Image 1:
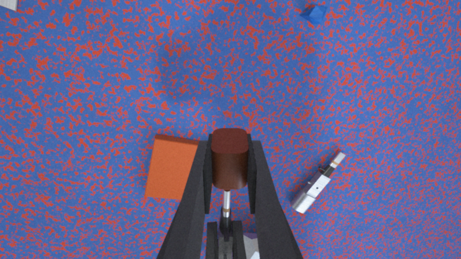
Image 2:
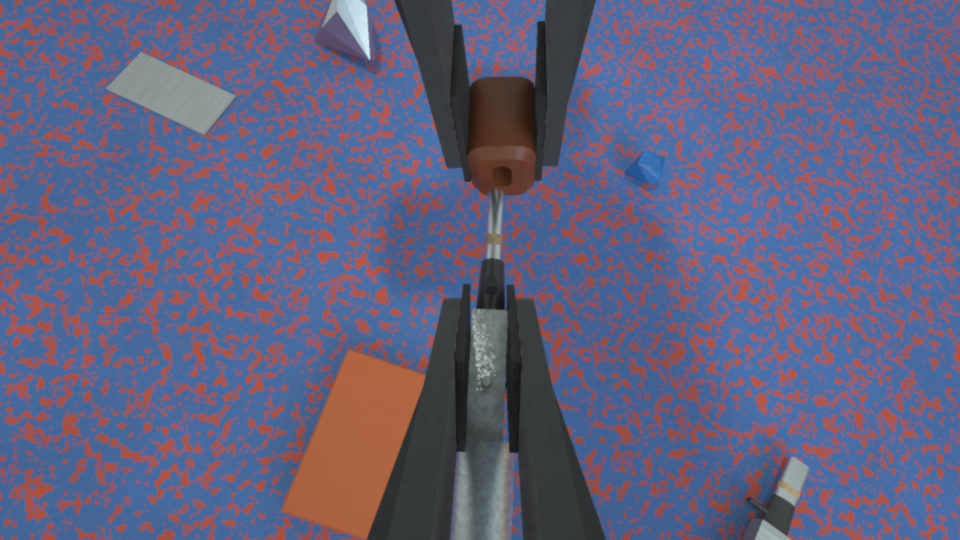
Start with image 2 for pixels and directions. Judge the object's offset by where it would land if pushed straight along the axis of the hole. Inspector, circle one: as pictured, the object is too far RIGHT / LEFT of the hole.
Left

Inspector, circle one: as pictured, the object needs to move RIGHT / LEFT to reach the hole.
Right

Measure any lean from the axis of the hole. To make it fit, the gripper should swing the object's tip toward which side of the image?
Left

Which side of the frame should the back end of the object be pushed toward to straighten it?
Right

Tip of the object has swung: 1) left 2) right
2
